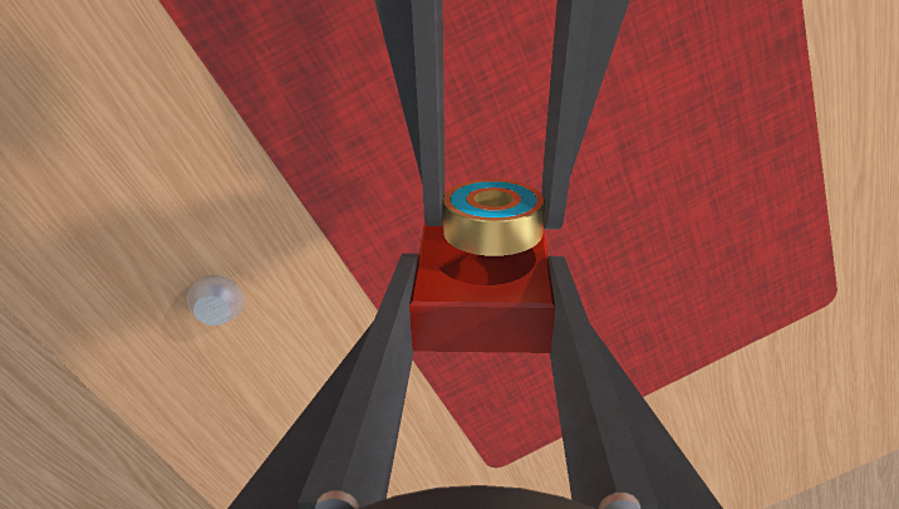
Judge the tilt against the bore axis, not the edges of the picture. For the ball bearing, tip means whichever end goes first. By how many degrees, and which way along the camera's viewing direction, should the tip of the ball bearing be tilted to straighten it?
2° away from the camera
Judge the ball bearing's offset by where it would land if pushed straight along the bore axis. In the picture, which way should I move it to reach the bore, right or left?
left
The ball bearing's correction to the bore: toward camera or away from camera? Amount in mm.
Toward camera, 2 mm.
